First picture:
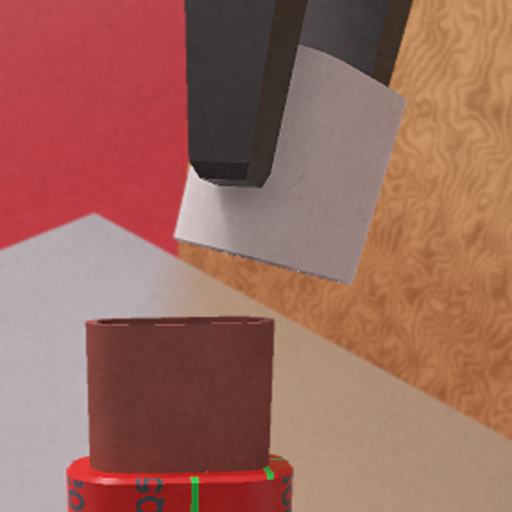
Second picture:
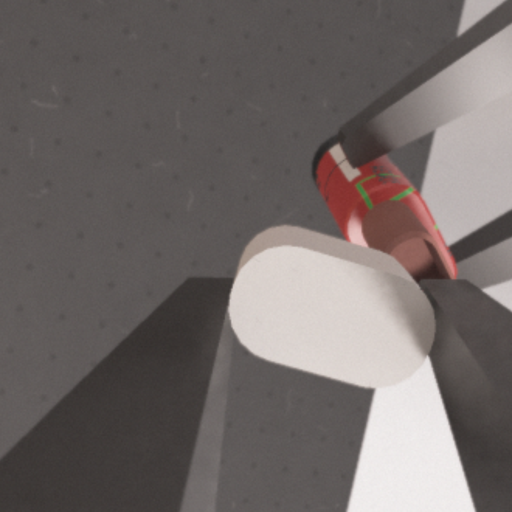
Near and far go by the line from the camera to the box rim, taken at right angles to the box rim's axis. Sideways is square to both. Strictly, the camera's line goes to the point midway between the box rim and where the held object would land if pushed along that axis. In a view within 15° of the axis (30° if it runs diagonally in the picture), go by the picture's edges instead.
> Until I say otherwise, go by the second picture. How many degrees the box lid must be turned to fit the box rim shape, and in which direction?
44° clockwise
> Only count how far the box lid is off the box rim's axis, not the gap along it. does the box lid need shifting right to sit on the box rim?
yes
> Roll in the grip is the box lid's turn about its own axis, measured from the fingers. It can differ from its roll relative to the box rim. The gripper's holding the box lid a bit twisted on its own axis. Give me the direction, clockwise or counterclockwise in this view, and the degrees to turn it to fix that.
Counterclockwise, 16°
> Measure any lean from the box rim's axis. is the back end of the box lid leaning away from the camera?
no
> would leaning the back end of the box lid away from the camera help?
yes
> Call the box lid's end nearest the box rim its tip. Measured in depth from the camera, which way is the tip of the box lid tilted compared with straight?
Away from the camera
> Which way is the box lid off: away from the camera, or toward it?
toward
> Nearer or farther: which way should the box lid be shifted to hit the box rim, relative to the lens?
Farther
